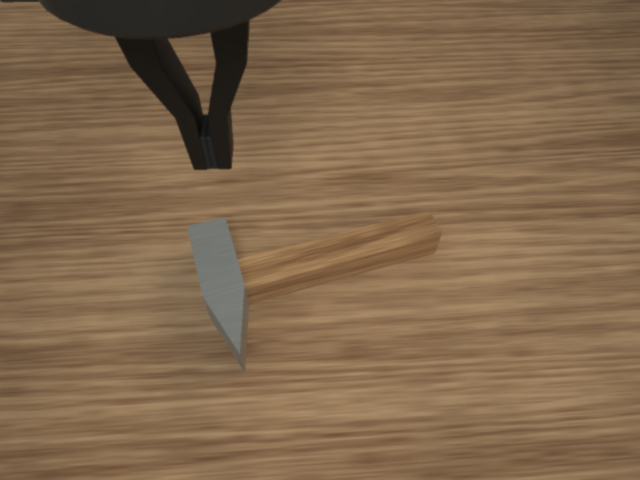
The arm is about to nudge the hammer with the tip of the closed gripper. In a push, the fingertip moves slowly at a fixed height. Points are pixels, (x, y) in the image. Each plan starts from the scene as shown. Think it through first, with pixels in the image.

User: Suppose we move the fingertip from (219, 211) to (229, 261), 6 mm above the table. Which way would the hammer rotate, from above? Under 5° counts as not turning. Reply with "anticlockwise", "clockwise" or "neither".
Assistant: Center of mass: (231, 278)
Looking along the push, its line passes 1 mm left of the center of mass.
That leaves almost no lever to turn it.
Answer: neither

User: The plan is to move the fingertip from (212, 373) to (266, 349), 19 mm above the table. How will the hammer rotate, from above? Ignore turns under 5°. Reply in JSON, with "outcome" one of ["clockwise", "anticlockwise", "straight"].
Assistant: Center of mass: (231, 278)
Looking along the push, its line passes 66 mm right of the center of mass.
Pushing on the right turns it counterclockwise.
Answer: {"outcome": "anticlockwise"}

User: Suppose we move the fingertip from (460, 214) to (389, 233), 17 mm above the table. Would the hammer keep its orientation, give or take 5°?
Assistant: Center of mass: (231, 278)
Looking along the push, its line passes 1 mm right of the center of mass.
That leaves almost no lever to turn it.
Answer: Yes
